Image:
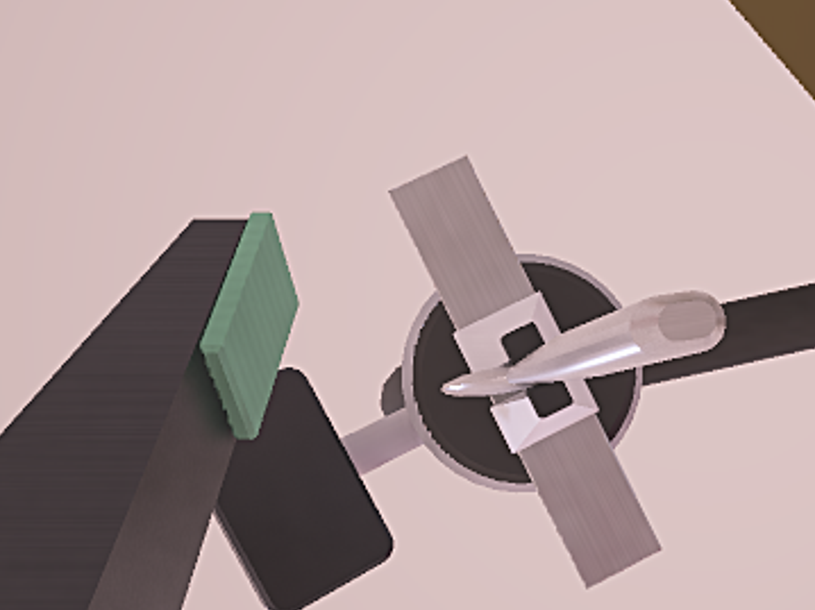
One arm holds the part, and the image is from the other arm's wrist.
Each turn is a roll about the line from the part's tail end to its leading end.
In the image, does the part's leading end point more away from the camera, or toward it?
Toward
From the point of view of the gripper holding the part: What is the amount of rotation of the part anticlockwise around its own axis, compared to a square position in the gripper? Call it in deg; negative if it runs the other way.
+17
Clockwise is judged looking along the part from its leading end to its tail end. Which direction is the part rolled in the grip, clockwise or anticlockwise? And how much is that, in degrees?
Clockwise, 17°
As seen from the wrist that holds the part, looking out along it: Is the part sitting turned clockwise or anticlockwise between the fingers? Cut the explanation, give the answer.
Anticlockwise
